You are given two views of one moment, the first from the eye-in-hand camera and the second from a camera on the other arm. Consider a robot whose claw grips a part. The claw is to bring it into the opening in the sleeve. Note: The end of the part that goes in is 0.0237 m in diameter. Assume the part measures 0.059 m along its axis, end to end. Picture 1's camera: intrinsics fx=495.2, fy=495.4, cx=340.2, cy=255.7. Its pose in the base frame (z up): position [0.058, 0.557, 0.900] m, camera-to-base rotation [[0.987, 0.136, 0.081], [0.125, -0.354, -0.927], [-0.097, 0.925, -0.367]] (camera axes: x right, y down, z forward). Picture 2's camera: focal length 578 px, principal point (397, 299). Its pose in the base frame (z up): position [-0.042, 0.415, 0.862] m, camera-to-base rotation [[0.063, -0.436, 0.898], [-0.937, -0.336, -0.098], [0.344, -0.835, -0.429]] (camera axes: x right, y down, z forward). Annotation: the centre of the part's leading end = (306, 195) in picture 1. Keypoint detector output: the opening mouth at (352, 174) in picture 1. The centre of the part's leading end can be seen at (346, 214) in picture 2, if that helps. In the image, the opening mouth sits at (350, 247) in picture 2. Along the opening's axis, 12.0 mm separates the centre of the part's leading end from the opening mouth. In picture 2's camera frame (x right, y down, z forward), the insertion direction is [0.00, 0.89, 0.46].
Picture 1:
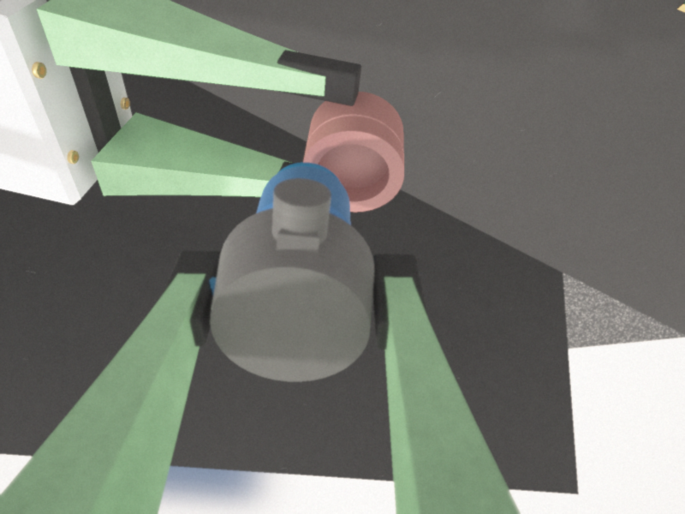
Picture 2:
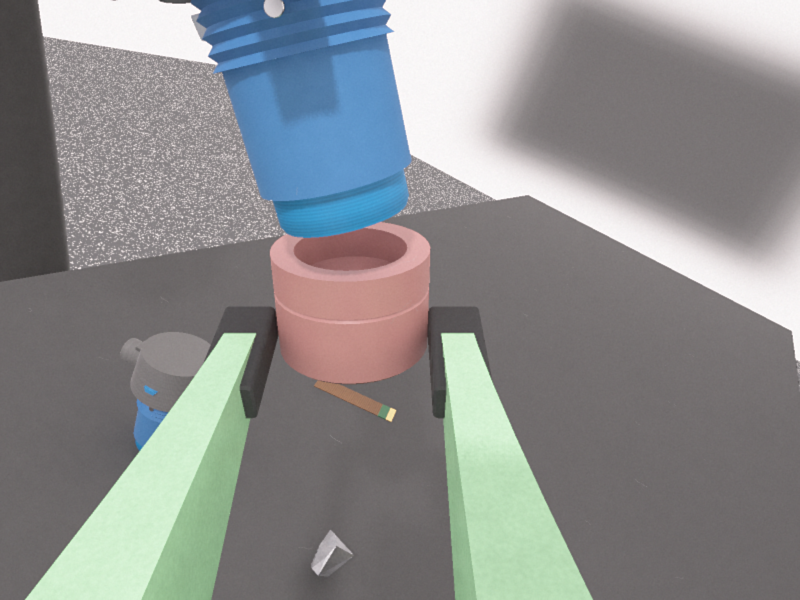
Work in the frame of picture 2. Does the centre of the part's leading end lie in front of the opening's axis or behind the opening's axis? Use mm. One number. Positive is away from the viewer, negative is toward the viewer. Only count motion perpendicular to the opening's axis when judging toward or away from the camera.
-13.9

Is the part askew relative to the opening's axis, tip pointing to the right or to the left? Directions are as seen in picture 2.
right

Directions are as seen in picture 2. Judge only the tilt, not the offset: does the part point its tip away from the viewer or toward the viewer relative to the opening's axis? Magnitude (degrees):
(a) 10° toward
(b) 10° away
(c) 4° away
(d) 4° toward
d
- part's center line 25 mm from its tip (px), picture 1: (301, 240)
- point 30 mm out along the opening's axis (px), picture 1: (347, 240)
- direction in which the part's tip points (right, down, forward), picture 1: [0.00, -0.60, 0.80]
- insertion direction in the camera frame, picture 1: [0.07, -0.75, 0.66]
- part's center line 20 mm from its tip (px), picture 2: (317, 100)
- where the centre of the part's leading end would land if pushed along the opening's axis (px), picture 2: (348, 274)
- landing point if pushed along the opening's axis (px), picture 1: (311, 170)

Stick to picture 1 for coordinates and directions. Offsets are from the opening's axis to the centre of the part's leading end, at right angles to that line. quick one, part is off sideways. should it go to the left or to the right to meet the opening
to the right

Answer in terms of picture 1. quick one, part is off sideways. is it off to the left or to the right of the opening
to the left
